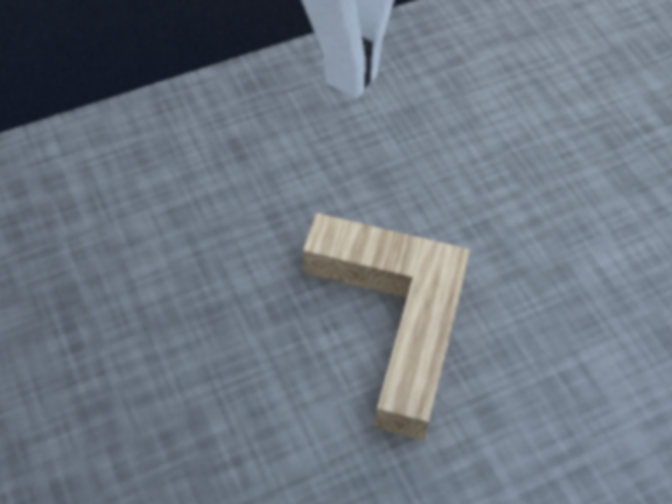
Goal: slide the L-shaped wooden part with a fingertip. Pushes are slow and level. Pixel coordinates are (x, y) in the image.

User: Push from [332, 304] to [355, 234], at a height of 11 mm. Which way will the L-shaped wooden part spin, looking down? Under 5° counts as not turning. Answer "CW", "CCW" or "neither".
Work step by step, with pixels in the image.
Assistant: In the image, it goes mostly up.
The center of mass is at [401, 305].
The push's line passes left of the center of mass.
Pushing up, left of the center of mass, turns it clockwise.
Answer: CW
